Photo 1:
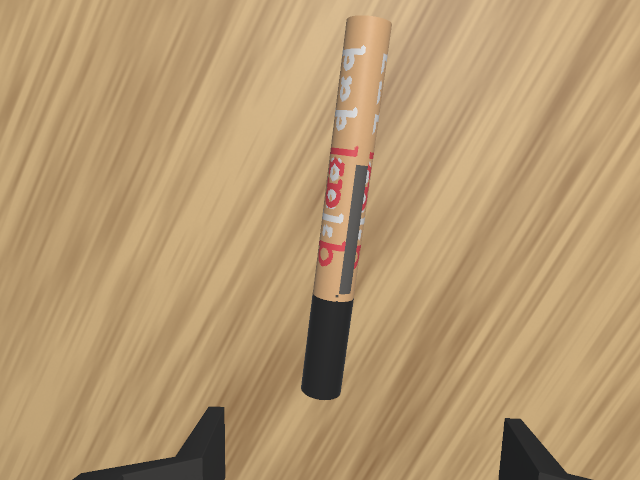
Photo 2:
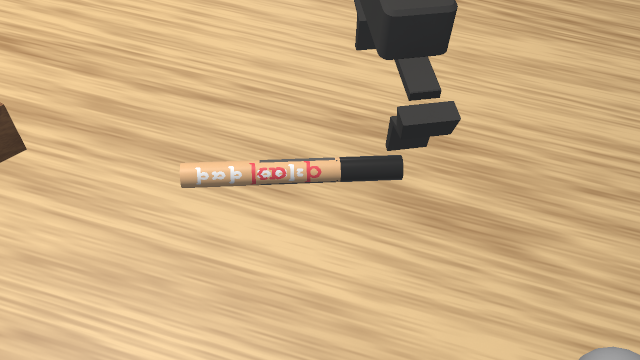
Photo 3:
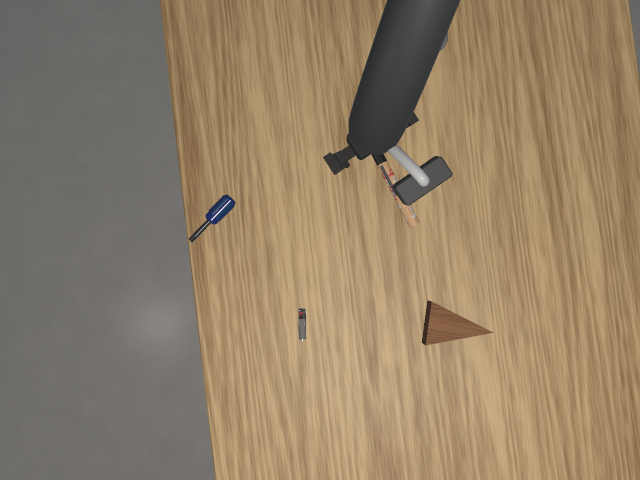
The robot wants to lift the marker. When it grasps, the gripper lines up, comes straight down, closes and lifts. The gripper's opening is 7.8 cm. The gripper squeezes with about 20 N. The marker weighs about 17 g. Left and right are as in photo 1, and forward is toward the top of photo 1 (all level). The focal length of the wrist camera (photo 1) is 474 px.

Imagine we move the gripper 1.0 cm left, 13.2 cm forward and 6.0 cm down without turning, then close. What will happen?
It's held firmly, and lifts cleanly.

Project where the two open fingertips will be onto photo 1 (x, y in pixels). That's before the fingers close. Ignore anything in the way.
(221, 9) and (439, 13)
